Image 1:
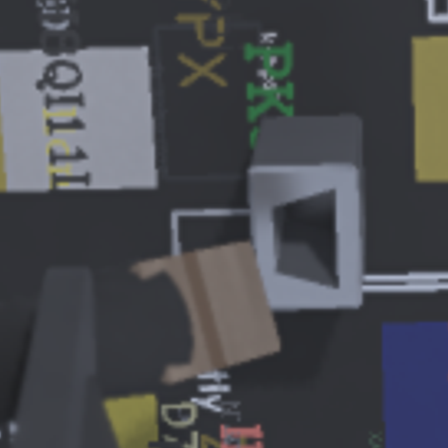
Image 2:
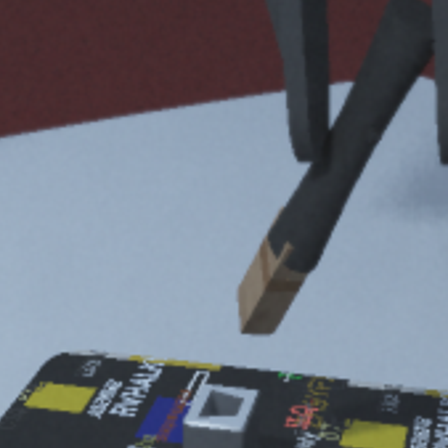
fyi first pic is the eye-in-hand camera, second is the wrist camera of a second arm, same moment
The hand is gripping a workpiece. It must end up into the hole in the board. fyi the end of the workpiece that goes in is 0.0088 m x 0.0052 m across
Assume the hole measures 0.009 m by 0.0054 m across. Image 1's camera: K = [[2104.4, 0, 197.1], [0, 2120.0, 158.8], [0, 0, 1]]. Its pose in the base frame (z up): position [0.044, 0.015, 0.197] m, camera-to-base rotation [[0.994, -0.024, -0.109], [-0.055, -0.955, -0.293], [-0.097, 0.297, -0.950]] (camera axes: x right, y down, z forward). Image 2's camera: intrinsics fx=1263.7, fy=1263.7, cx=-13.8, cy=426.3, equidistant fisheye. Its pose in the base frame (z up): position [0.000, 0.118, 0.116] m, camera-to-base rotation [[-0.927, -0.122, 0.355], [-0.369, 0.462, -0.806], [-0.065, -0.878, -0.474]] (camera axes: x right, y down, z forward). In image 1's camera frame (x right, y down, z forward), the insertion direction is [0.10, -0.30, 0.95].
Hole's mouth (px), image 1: [305, 239]
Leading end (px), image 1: [243, 302]
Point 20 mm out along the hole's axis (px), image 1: [292, 328]
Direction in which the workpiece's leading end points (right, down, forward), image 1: [0.51, -0.06, 0.86]
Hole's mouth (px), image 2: [222, 405]
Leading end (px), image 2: [253, 319]
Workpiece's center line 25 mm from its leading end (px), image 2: [326, 188]
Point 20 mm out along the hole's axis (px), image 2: [224, 278]
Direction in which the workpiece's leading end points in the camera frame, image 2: [-0.24, 0.62, 0.74]
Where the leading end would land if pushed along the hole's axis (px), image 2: [250, 408]
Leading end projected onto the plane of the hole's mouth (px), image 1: [255, 241]
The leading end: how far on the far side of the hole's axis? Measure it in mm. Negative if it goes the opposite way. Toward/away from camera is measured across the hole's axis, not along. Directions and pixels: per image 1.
1
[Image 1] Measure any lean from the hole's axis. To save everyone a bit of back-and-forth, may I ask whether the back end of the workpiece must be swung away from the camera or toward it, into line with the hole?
Away
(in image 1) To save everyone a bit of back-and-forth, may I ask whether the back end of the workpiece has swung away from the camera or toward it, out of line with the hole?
Toward
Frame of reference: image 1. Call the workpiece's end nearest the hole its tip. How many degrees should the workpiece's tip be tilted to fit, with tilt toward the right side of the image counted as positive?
-26.6°
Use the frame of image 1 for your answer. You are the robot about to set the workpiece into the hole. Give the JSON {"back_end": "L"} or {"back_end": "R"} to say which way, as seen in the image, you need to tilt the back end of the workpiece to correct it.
{"back_end": "R"}
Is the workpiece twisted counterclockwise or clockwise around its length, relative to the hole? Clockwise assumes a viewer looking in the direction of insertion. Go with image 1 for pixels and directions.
Counterclockwise
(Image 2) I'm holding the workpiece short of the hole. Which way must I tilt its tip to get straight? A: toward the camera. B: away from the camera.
A
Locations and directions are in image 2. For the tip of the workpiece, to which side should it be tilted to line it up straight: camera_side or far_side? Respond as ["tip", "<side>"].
["tip", "camera_side"]
